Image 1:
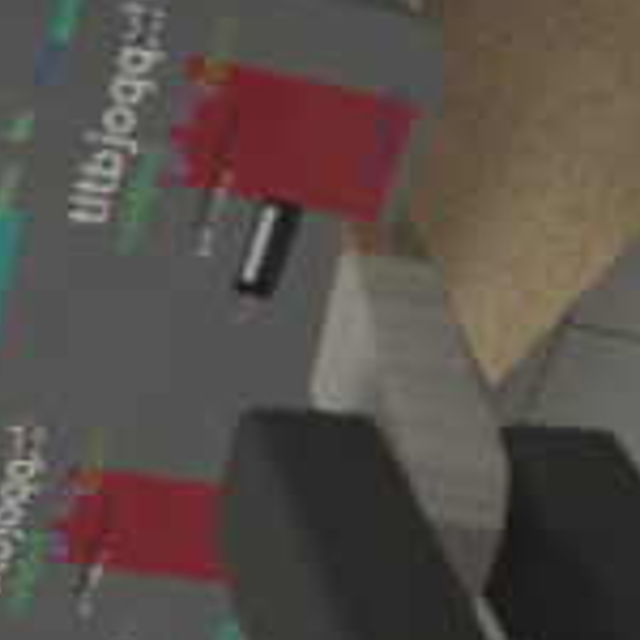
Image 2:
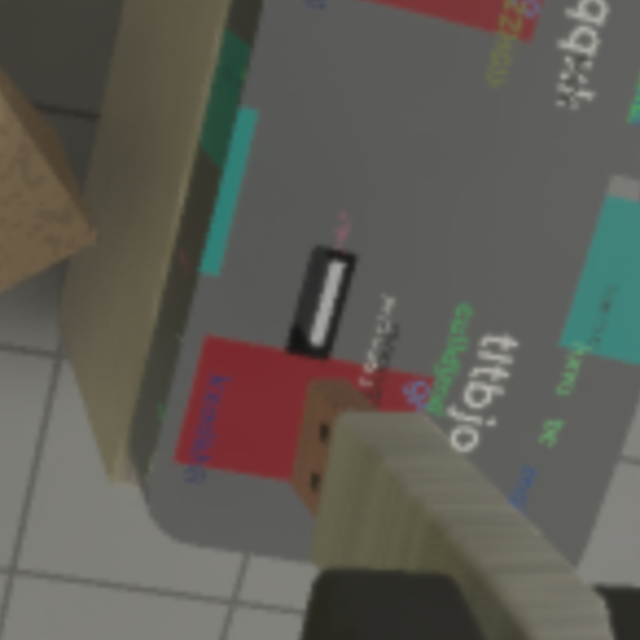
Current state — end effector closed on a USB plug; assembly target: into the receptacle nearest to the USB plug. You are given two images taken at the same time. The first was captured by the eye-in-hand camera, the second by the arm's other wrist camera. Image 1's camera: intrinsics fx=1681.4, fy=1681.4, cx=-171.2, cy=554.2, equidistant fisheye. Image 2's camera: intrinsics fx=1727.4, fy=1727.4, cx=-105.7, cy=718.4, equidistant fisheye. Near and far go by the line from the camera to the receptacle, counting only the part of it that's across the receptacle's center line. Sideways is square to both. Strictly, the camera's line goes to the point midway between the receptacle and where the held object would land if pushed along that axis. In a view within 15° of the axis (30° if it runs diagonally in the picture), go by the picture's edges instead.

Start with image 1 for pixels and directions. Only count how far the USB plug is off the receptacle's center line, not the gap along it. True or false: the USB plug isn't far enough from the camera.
True
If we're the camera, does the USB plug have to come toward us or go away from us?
away from us
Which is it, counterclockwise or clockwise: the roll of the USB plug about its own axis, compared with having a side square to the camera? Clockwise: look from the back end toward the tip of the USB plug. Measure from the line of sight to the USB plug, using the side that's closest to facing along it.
clockwise
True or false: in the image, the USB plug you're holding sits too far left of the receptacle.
False
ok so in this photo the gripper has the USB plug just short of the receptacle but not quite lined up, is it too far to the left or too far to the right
too far to the right
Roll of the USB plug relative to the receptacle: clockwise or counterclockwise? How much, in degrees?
counterclockwise, 6°
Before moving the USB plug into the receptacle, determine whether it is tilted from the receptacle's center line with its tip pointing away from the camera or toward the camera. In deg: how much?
away, 5°
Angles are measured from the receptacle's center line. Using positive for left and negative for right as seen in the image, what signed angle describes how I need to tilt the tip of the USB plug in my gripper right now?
6°
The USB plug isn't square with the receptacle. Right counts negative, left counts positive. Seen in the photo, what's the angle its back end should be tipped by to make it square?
-6°
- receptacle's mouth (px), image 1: (268, 248)
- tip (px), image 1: (355, 270)
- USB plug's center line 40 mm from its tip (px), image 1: (418, 488)
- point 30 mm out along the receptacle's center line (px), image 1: (334, 391)
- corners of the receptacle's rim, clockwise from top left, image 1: (262, 196), (305, 204), (273, 299), (231, 292)
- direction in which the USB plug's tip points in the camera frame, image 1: [0.12, -0.60, 0.79]
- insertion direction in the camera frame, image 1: [-0.01, -0.62, 0.78]
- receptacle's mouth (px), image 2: (321, 304)
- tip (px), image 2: (319, 433)
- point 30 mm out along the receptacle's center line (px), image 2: (399, 410)
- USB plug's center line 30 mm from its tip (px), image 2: (444, 579)
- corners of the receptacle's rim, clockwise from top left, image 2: (313, 244), (358, 254), (328, 362), (283, 353)
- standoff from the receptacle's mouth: 18.3 mm
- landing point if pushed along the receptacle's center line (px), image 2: (278, 367)
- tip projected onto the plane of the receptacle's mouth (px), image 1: (311, 192)
